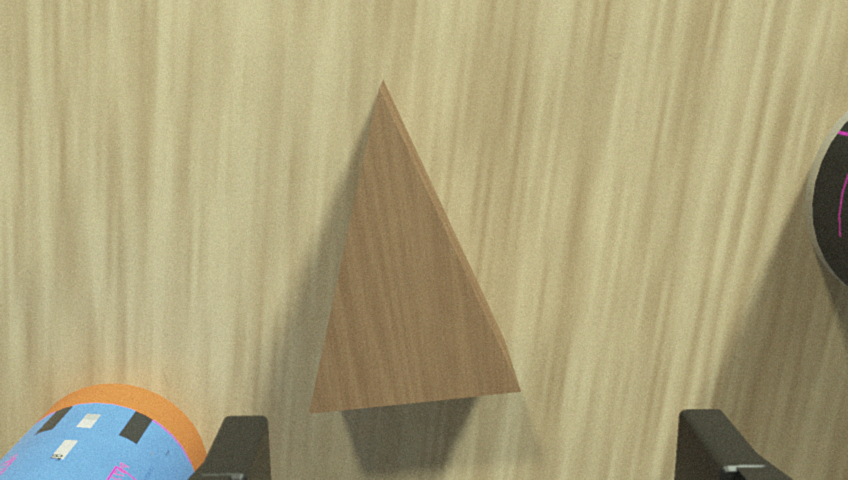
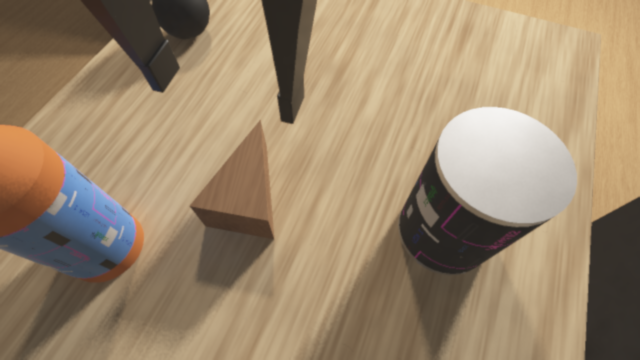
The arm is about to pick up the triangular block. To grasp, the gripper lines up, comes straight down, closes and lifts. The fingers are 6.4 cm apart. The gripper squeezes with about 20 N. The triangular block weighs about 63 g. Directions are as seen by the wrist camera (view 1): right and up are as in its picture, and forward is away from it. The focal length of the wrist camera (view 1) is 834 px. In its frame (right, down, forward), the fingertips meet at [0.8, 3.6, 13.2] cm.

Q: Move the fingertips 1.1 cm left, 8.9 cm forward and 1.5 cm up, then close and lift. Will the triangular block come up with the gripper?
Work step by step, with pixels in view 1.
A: Open fingertips: [290, 322] and [531, 319]
Their height above the table: 4.4 cm
Way in: clear.
Between the pads: nothing. They close 0.3 cm short of it.
Answer: No.

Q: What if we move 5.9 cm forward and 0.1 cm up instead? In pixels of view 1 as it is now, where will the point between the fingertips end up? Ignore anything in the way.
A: [458, 391]

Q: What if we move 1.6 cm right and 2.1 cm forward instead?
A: [553, 437]
